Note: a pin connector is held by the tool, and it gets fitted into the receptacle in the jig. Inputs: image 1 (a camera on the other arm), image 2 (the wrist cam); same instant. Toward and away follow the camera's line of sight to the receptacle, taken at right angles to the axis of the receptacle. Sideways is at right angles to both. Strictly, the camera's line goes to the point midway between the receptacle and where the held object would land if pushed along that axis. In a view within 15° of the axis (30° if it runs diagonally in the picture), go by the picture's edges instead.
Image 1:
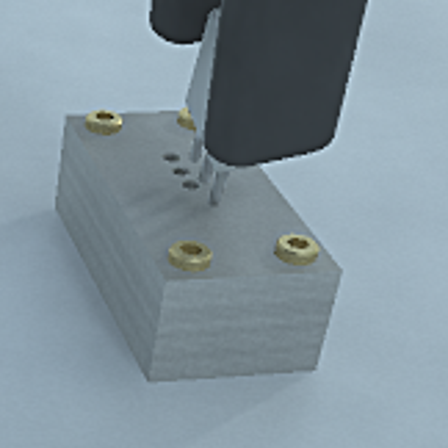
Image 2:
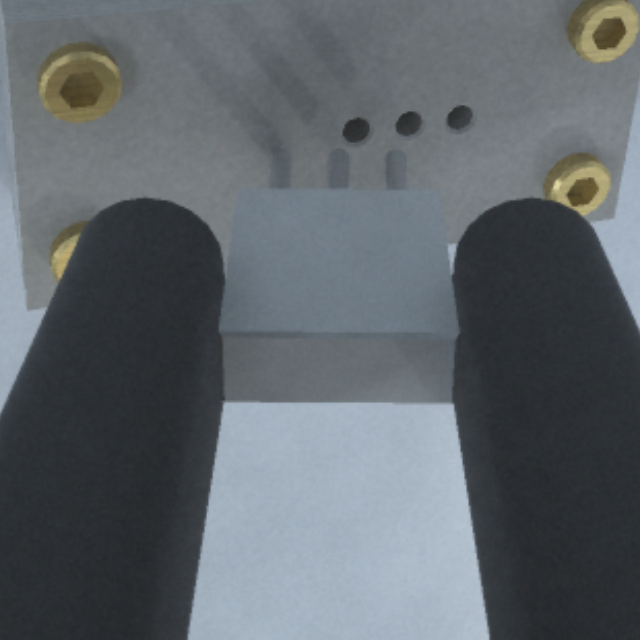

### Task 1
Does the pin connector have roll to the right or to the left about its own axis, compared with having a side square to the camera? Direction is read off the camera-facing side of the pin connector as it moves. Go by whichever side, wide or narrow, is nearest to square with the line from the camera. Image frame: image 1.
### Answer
right
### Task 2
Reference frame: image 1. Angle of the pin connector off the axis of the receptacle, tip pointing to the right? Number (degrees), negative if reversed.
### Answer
-5
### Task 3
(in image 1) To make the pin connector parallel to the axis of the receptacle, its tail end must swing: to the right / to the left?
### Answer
left
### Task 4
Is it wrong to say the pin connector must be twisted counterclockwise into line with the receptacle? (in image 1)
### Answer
Yes
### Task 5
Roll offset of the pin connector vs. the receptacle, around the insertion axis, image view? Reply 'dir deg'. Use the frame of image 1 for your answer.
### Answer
ccw 2
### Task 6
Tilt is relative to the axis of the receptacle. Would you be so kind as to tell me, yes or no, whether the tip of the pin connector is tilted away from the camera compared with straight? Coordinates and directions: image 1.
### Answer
Yes
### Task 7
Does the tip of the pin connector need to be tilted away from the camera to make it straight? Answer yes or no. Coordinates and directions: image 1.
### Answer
no
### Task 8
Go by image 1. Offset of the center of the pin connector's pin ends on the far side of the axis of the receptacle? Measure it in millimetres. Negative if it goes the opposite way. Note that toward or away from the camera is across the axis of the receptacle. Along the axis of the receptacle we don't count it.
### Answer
-6.3
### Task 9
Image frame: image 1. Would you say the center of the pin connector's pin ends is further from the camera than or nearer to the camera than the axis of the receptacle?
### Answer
nearer
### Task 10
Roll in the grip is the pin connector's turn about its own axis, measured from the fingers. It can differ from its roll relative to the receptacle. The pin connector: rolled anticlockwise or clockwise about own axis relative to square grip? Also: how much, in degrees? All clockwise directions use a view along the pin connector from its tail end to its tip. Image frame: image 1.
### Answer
clockwise, 1°
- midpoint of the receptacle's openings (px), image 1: (180, 170)
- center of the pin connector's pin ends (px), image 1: (203, 179)
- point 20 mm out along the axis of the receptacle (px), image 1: (200, 57)
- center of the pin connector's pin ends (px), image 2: (338, 158)
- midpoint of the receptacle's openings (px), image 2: (409, 125)
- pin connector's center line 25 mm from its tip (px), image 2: (338, 340)
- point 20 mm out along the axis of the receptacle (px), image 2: (500, 257)
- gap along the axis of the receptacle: 2.0 mm
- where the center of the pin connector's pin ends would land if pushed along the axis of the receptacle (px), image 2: (331, 146)
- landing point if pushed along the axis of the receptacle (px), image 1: (201, 190)
